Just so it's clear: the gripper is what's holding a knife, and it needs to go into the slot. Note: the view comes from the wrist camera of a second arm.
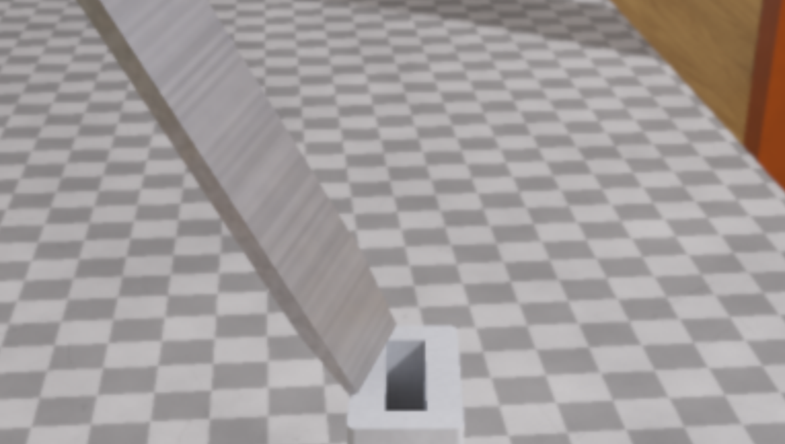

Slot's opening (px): (405, 373)
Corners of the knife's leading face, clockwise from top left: (388, 327), (396, 324), (357, 393), (349, 396)
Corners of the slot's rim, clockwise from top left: (386, 339), (425, 339), (427, 411), (383, 410)
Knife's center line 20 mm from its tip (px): (261, 182)
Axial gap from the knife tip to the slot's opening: 1.4 mm
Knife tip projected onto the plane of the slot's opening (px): (374, 372)

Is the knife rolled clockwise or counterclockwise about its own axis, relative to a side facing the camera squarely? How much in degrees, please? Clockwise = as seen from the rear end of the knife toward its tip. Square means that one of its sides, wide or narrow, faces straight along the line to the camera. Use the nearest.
35.8° clockwise

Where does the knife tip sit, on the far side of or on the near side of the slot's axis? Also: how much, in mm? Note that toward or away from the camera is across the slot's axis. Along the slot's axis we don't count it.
0.3 mm to the far side

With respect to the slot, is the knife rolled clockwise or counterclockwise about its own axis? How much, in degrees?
20.7° clockwise

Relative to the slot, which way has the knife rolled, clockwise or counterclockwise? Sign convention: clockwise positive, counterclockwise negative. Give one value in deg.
20.7

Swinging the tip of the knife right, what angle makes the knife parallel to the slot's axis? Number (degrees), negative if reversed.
-29.4

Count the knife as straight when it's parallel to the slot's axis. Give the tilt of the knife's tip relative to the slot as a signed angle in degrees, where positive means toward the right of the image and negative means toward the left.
+29.4°

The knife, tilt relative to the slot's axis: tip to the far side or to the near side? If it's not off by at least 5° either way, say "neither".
neither
